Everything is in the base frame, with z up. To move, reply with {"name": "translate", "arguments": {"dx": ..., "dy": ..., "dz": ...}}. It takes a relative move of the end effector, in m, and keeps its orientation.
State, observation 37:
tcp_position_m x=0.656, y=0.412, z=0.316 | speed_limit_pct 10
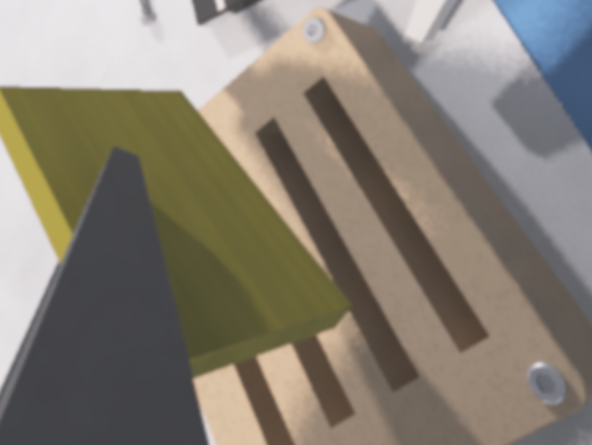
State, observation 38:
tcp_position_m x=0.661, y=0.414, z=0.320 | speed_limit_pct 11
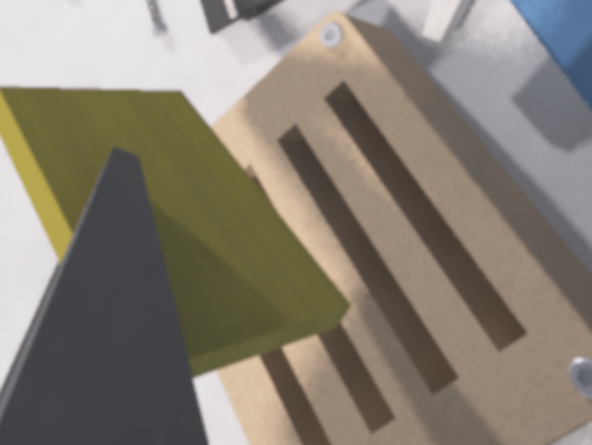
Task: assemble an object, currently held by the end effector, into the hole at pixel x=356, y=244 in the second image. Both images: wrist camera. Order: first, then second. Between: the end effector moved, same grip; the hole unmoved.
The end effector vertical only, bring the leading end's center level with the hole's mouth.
{"name": "translate", "arguments": {"dx": 0.000, "dy": 0.000, "dz": -0.027}}
